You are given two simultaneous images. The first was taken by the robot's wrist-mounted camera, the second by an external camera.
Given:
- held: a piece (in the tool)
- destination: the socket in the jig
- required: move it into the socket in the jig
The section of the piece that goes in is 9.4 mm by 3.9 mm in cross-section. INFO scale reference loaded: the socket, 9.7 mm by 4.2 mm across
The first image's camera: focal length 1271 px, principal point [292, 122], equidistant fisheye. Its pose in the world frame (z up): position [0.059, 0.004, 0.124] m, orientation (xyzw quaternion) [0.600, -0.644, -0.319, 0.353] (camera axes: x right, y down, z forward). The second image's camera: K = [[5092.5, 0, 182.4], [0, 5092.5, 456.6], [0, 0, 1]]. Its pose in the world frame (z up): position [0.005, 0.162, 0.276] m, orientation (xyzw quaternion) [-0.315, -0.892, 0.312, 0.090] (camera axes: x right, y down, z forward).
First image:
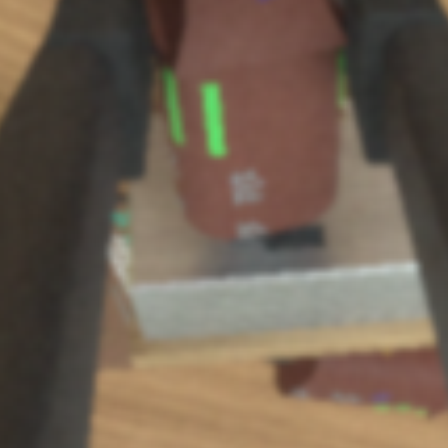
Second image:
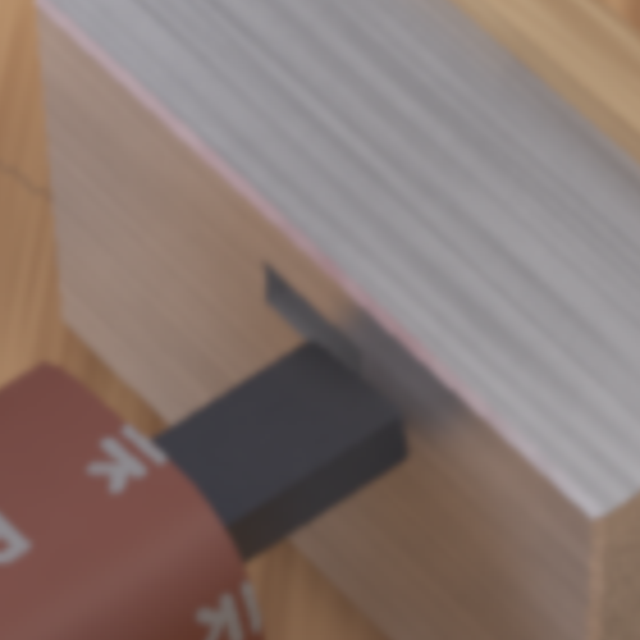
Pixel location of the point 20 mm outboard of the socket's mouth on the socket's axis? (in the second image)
[60, 488]

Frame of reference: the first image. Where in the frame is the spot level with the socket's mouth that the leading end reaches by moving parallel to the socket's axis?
[259, 233]

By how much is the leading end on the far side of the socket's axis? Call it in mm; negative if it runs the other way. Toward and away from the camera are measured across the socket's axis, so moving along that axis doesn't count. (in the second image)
-2

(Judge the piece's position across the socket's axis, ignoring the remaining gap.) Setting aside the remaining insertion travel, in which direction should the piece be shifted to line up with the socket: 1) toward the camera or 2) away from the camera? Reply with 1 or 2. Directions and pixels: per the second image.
2

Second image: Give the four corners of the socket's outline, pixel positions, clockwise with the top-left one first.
[263, 259], [361, 350], [362, 393], [265, 301]

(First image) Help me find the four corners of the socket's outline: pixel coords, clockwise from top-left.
[263, 227], [323, 223], [325, 246], [265, 250]

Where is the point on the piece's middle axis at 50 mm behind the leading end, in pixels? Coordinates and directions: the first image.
[246, 35]

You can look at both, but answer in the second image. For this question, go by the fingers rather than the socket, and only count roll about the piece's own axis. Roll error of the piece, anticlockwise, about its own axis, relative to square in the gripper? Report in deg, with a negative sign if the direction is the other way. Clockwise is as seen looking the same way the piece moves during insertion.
9

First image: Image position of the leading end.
[258, 231]

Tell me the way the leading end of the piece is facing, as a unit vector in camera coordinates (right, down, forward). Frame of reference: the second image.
[0.80, -0.51, 0.33]

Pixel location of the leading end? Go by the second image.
[361, 396]

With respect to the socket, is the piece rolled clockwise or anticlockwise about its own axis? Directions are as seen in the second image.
anticlockwise

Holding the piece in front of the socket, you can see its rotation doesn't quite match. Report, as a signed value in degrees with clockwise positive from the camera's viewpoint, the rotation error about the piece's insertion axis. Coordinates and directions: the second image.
-9 degrees

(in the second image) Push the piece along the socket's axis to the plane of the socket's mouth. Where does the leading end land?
[370, 390]

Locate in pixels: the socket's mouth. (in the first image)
[294, 237]

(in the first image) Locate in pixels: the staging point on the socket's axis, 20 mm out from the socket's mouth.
[289, 172]

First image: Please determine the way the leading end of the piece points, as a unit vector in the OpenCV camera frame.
[0.01, 0.57, 0.82]

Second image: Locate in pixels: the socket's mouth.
[312, 326]

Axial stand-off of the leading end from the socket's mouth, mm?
1 mm

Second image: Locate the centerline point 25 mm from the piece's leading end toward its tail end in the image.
[37, 603]

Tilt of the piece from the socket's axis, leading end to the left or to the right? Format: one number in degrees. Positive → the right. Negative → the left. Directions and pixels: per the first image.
-2

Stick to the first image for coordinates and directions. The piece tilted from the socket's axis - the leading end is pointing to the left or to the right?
left
